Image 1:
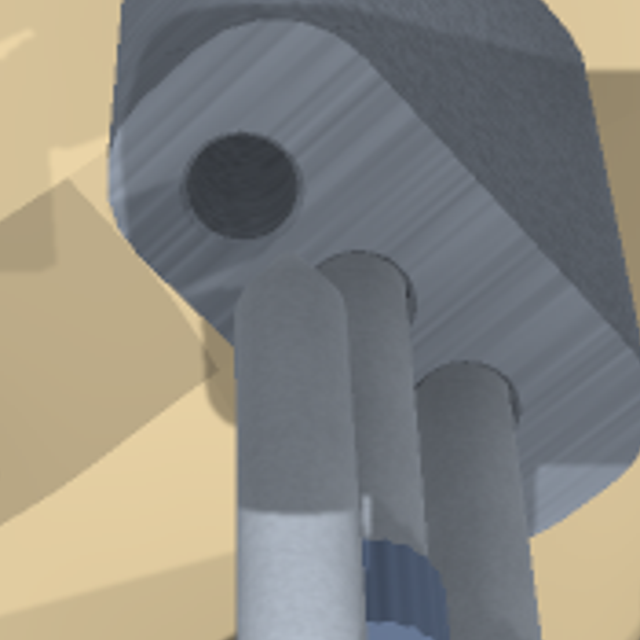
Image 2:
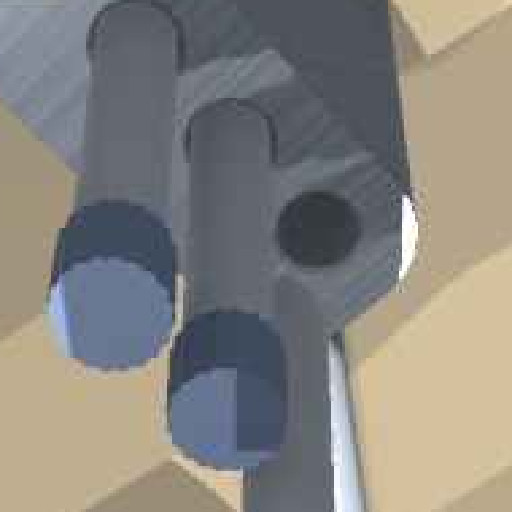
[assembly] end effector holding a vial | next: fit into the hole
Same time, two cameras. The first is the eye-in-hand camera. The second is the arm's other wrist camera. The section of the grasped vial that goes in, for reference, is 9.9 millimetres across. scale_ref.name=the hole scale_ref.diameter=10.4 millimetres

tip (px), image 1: [288, 263]
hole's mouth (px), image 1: [242, 191]
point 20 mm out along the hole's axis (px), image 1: [241, 302]
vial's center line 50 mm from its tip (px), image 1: [301, 614]
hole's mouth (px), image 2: [317, 233]
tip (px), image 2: [285, 283]
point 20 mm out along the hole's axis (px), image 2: [322, 319]
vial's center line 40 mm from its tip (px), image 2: [287, 473]
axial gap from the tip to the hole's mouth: 12.7 mm
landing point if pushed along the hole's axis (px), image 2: [284, 231]
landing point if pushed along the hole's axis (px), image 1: [287, 195]

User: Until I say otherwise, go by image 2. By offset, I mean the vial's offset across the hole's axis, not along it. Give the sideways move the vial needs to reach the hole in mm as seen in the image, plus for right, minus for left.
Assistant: +4.2 mm

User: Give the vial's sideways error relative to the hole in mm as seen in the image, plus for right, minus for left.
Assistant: -4.2 mm

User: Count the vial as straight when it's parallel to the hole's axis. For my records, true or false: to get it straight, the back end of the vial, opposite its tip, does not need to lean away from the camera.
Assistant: False

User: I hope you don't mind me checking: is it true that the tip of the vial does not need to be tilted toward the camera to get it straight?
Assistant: No

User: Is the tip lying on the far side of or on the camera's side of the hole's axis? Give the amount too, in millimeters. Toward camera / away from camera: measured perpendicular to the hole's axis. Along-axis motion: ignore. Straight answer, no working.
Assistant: camera's side, 0.6 mm

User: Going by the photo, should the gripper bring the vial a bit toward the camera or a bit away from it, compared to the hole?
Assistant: A bit away from the camera, 0.6 mm.

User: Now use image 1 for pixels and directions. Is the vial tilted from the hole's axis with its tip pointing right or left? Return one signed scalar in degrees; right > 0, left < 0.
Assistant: -1
